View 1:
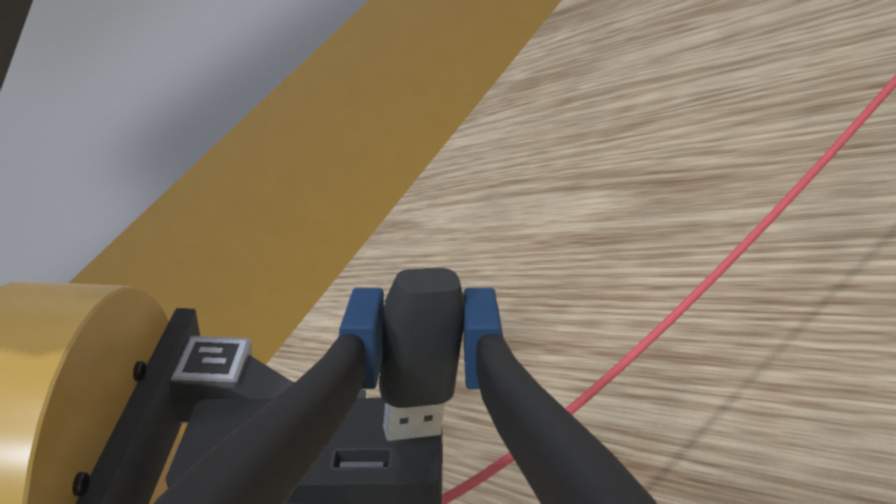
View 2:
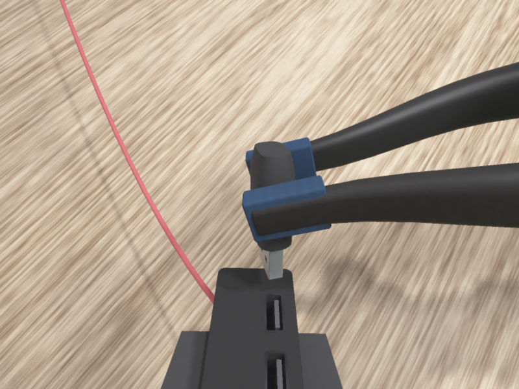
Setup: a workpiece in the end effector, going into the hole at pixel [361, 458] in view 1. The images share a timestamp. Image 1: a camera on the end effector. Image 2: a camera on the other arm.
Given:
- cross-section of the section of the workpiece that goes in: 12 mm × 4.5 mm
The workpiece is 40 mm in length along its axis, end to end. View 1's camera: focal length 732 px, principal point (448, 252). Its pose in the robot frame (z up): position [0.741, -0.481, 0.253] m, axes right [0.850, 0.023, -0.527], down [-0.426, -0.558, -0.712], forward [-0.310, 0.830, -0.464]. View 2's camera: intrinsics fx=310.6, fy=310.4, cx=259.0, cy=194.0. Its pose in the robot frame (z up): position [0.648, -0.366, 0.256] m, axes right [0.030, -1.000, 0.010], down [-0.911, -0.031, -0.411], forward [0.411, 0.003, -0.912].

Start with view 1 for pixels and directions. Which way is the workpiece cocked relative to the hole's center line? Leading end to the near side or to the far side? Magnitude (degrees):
1° to the near side
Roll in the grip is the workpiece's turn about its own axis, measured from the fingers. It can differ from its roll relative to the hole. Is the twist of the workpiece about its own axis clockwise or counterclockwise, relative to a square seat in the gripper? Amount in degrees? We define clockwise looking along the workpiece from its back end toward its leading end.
14° counterclockwise
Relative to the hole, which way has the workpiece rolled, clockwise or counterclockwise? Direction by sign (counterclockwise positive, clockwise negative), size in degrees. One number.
15
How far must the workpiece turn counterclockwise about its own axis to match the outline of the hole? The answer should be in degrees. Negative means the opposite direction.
-15
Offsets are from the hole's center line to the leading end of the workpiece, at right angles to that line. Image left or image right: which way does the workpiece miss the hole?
Image right
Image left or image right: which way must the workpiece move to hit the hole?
Image left
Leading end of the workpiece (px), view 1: (411, 430)
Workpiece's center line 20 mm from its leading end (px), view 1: (419, 361)
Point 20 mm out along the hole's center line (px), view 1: (353, 394)
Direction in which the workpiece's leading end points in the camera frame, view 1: [-0.10, 0.84, 0.53]
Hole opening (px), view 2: (274, 311)
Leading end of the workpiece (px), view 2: (270, 266)
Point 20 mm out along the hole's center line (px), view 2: (277, 267)
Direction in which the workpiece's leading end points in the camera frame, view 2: [0.01, 0.88, 0.47]
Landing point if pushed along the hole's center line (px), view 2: (269, 281)
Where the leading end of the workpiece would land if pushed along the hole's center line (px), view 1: (413, 454)
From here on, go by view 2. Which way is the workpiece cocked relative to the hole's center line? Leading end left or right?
Right
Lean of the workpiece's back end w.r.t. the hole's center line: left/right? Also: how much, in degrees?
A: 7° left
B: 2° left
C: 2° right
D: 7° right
B
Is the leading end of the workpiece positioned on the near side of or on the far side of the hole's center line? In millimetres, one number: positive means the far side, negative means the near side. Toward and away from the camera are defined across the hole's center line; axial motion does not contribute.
11
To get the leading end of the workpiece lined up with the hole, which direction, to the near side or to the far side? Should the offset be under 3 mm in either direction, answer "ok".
Near side
